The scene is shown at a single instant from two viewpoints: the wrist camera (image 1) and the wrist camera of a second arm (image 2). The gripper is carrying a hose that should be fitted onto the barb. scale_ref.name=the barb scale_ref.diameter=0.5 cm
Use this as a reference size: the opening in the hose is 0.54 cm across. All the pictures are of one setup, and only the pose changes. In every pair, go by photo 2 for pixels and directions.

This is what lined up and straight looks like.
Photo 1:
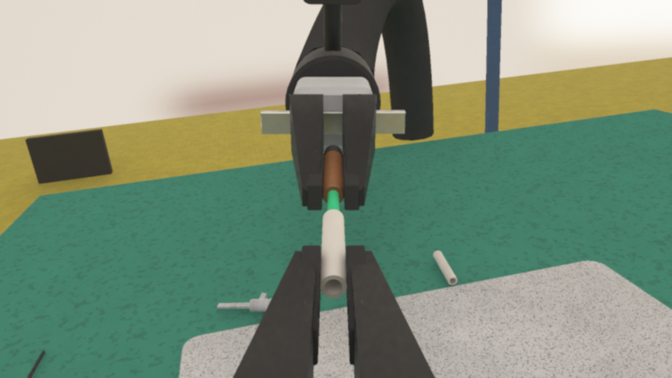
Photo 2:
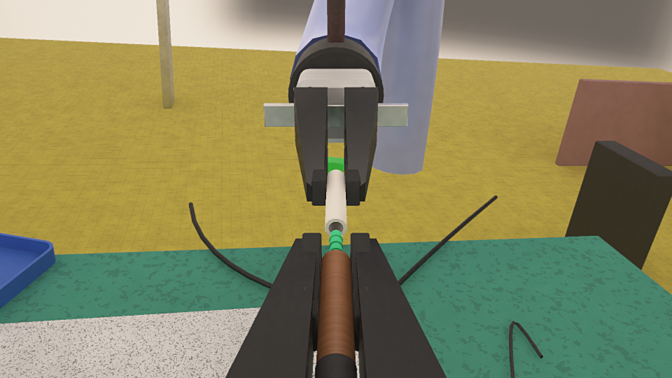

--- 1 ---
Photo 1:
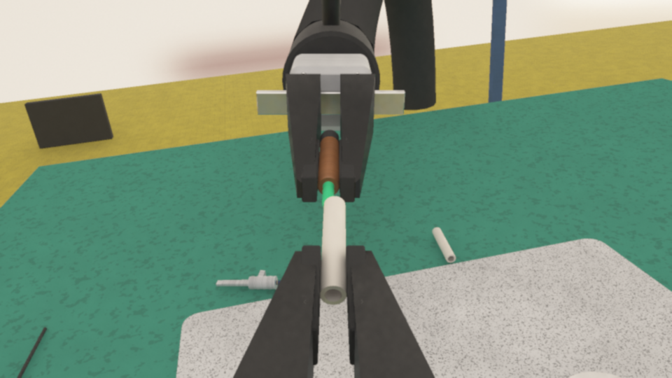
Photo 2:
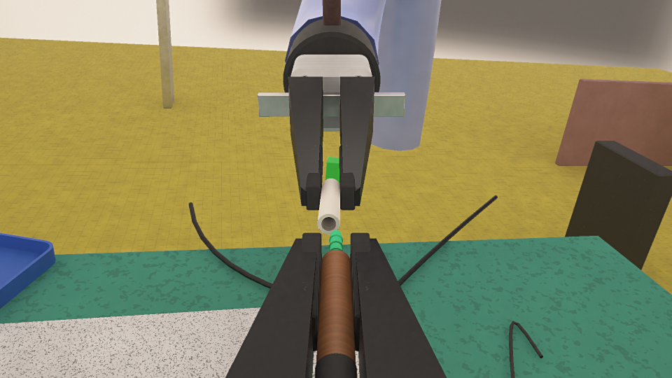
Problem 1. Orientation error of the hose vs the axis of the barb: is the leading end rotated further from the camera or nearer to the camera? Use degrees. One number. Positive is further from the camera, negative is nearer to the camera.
-7
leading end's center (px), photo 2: (328, 224)
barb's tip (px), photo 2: (335, 234)
